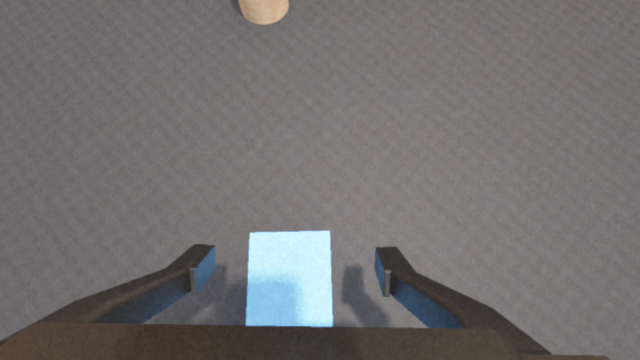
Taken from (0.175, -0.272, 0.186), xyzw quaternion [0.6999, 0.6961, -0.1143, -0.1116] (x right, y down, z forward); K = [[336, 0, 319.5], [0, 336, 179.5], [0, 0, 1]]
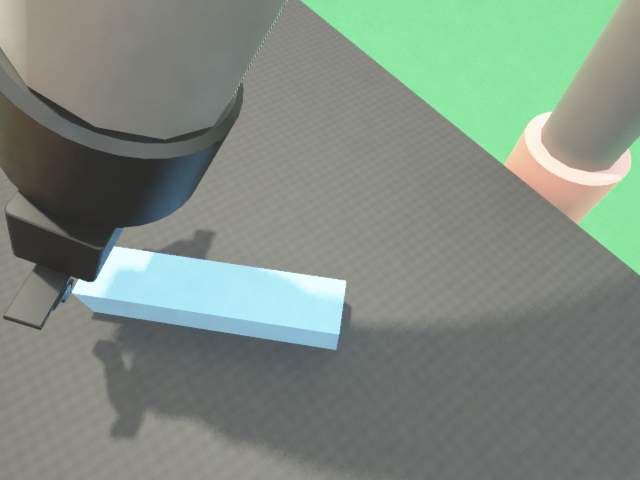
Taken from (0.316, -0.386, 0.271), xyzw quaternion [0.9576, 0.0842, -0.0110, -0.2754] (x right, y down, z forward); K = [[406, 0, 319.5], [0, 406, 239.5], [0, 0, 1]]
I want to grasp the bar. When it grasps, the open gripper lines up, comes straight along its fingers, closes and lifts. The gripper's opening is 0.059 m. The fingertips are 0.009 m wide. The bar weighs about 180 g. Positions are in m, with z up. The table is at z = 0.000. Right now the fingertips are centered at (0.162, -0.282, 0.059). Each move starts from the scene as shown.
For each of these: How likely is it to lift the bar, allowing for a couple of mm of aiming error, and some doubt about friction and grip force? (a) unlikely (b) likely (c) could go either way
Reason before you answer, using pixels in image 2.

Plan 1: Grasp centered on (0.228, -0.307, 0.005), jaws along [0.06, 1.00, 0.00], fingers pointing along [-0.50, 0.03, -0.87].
Open fingertips: (183, 375) and (216, 292)
Their height above the table: 0.005 m
Way in: a finger hits the bar at (240, 277).
Answer: a

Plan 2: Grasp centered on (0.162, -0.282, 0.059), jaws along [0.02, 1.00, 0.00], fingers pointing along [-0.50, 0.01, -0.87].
Open fingertips: (64, 286) and (111, 204)
Their height above the table: 0.059 m
Way in: clear.
Between the pads: nothing. They close 0.029 m short of it.
Answer: a

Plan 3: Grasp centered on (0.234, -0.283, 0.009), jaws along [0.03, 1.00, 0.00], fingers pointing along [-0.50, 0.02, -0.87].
Open fingertips: (203, 338) and (232, 261)
Their height above the table: 0.009 m
Way in: clear.
The fingers overlap it by 0.028 m from their tips.
Width at the pads: 0.037 m
Once gripped, the pads press on it head-on.
Weight: about 180 g
Center of mass: (216, 296)
The pads can hold that.
Answer: b

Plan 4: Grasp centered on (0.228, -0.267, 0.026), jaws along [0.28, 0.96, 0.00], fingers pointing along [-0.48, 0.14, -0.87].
Open fingertips: (186, 301) and (235, 233)
Their height above the table: 0.026 m
Way in: a finger hits the bar at (189, 311).
Answer: a

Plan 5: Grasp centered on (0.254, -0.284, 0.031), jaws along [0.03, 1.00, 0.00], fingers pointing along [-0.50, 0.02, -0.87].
Open fingertips: (226, 333) and (254, 251)
Their height above the table: 0.031 m
Way in: clear.
The fingers overlap it by 0.003 m from their tips.
Width at the pads: 0.036 m
Once gripped, the pads press on it about 5° from head-on.
Weight: about 180 g
Center of mass: (216, 296)
The pads can hold that.
Answer: b

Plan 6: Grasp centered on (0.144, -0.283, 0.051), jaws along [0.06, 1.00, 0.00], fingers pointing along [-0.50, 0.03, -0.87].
Open fingertips: (38, 288) and (90, 209)
Their height above the table: 0.051 m
Way in: clear.
Between the pads: nothing. They close 0.035 m to the side of it.
Answer: a
